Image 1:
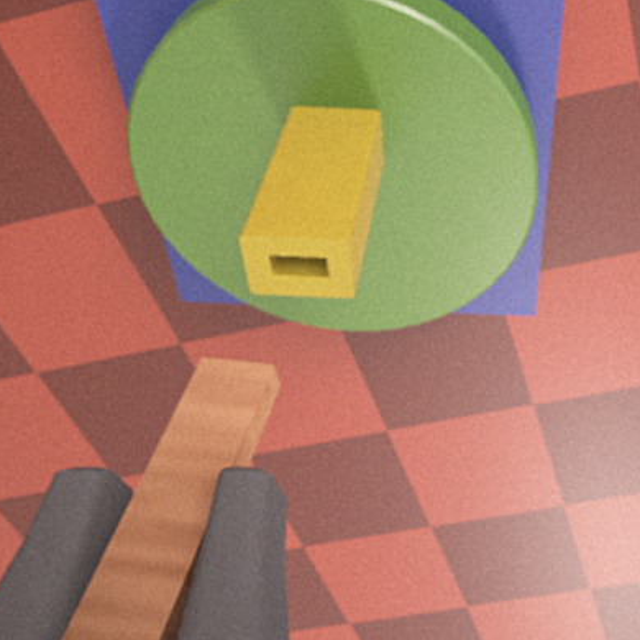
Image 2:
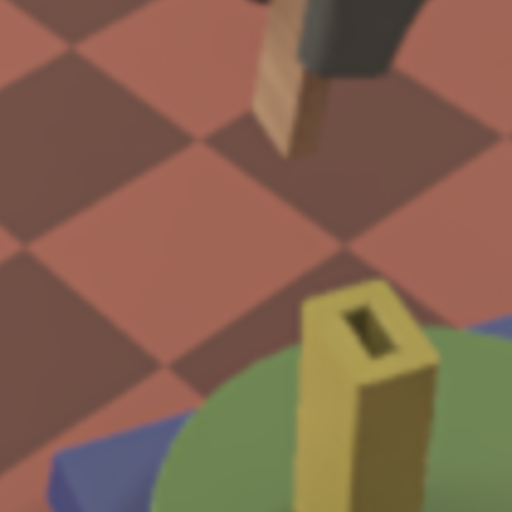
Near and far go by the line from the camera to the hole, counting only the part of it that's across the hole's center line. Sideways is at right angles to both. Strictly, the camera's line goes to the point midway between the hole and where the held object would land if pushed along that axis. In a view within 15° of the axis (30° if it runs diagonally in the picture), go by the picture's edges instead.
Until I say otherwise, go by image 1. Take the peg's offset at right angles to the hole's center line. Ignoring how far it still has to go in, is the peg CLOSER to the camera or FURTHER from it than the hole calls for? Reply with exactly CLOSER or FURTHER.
CLOSER

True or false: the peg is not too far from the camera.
True

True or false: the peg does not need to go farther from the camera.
False

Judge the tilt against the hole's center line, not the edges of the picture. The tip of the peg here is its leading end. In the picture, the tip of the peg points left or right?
right

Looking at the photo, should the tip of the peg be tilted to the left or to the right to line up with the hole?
To the left.

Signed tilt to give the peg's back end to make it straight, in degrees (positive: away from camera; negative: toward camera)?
-6°
